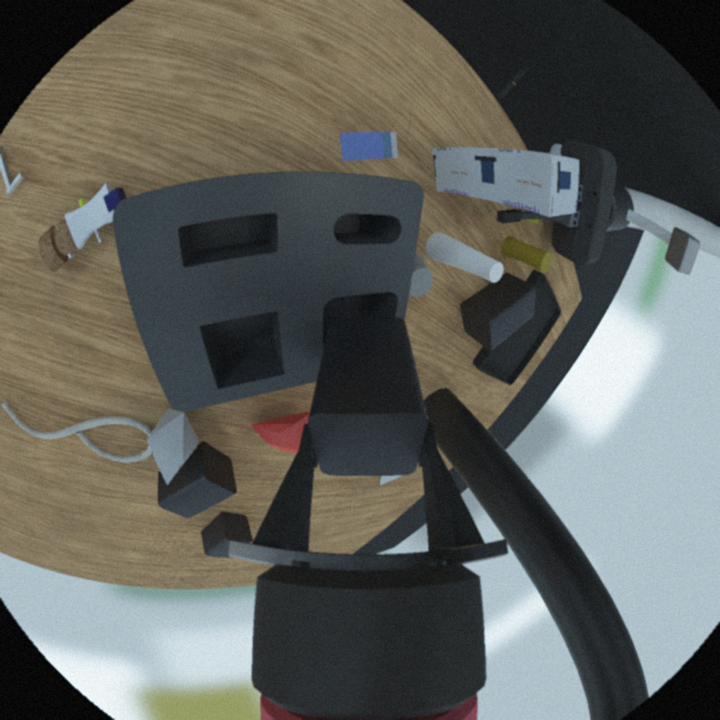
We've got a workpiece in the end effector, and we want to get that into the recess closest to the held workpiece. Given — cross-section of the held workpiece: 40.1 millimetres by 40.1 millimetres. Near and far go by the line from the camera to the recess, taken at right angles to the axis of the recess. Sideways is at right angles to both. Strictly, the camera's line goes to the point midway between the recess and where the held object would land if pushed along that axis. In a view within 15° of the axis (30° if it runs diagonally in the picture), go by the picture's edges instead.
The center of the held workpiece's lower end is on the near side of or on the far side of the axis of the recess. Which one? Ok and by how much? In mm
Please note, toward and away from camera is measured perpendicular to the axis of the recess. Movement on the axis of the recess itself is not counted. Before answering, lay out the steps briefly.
Tip at (367, 349), recess at (360, 330)
Gap along the axis ≈ 10.7 mm
Pushed straight in, it lands at (359, 339)
Its miss has a component of 6.3 px to the far side
Scale that way ≈ 1.33 px/mm
Offset = 6.3 / 1.33 = 4.7 mm
Answer: far side, 4.7 mm
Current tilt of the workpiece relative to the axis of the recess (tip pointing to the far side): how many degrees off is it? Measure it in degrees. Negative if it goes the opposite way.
+16
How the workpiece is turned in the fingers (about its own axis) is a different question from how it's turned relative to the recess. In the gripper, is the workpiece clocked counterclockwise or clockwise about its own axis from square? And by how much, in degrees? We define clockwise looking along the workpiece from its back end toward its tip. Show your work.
Across its tip, its midline runs from (331, 349) to (403, 349)
Square in the fingers, that would run from (331, 349) to (403, 349)
So it's rolled about 0°
Answer: 0 deg
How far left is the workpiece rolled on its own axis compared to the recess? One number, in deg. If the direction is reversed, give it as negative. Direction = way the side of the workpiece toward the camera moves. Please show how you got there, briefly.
Across its tip, its midline runs from (331, 349) to (403, 349)
Matched to the recess, that would run from (331, 346) to (403, 352)
So it's rolled about 5° left
Answer: +5
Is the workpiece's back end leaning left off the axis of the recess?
yes
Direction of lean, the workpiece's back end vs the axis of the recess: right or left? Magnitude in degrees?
left, 20 deg
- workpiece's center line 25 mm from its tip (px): (367, 378)
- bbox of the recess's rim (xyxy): [323, 291, 399, 369]
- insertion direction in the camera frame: [-0.44, -0.57, 0.70]
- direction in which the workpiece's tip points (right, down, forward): [0.00, -0.61, 0.79]
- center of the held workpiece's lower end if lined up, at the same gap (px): (368, 340)
